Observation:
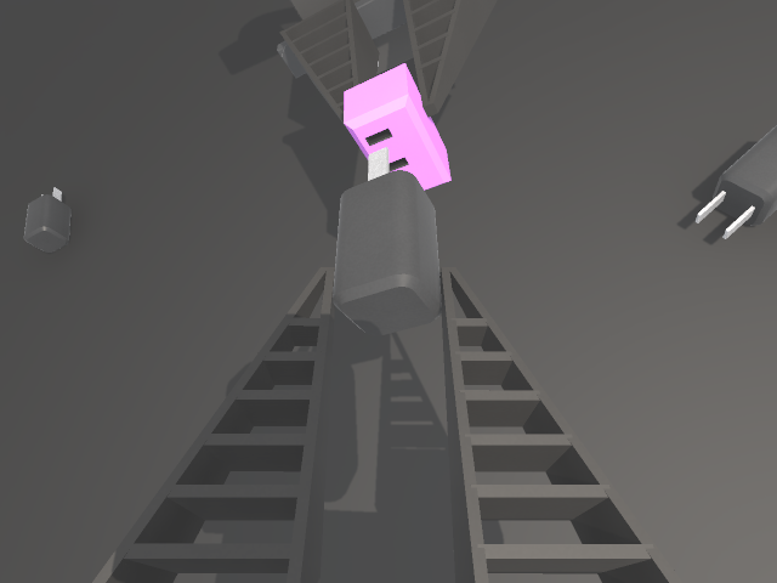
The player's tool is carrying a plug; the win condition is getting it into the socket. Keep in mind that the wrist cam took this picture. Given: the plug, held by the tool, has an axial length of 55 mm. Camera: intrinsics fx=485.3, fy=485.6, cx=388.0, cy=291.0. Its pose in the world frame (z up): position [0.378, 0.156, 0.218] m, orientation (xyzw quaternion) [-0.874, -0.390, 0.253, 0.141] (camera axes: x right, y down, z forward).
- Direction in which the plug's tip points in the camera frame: [0.00, -0.82, 0.57]
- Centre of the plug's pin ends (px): x=388, y=165
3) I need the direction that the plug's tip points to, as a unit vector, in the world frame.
[-0.82, 0.57, -0.11]
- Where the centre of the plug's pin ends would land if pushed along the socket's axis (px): x=387, y=150
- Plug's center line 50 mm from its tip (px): x=388, y=295
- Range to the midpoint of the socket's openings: 16.5 cm
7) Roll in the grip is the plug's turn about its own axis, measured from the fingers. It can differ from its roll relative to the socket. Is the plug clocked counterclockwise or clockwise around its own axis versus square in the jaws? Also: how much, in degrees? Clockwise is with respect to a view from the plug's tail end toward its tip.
Counterclockwise, 27°
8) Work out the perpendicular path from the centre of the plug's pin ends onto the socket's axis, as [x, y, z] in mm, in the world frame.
[-0.1, -0.2, -0.4]
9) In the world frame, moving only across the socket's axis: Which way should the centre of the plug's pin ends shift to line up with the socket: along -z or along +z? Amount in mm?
-z, 0.4 mm
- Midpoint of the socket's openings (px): x=387, y=151
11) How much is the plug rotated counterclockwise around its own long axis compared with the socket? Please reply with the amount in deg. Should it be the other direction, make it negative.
2
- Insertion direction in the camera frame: [-0.03, -0.82, 0.57]
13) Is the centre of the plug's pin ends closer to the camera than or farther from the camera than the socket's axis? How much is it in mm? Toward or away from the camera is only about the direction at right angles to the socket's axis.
Closer, 0.5 mm
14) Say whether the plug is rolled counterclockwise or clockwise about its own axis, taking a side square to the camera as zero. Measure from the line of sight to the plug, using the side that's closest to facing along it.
Counterclockwise
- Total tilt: 2°
